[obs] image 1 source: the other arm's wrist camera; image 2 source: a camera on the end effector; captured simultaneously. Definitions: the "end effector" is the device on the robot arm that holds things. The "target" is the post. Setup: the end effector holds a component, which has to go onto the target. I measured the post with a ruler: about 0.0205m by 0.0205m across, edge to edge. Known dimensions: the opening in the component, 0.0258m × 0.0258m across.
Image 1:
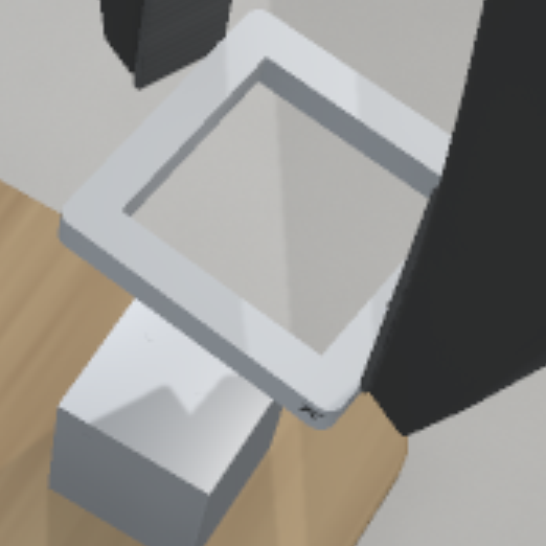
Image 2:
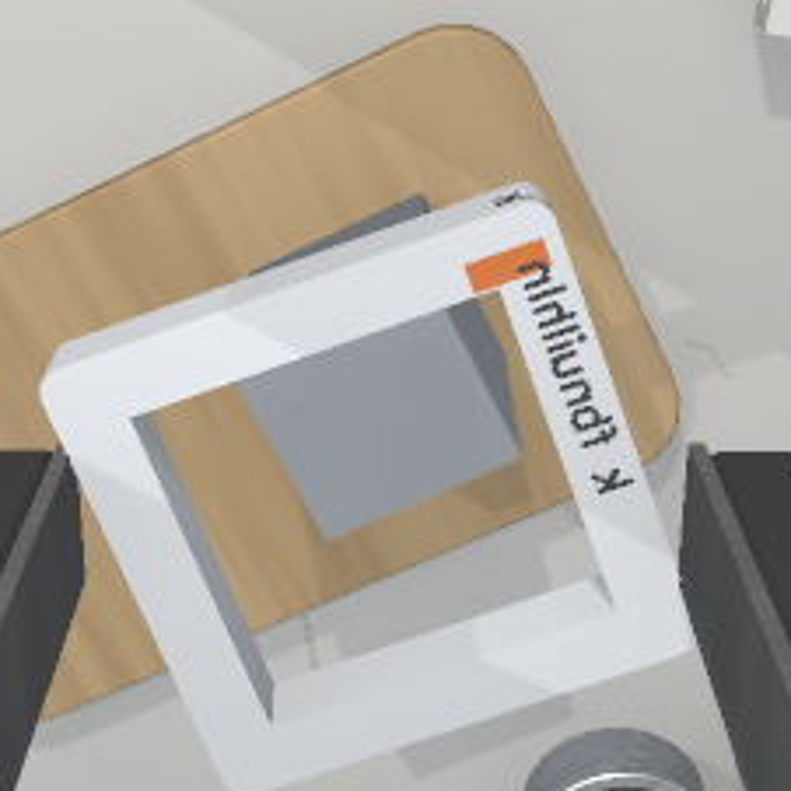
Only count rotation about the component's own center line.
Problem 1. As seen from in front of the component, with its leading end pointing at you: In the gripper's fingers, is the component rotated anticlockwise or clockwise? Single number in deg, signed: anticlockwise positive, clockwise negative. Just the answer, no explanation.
-20.2

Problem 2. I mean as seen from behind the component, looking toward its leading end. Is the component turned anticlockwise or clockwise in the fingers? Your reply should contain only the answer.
anticlockwise
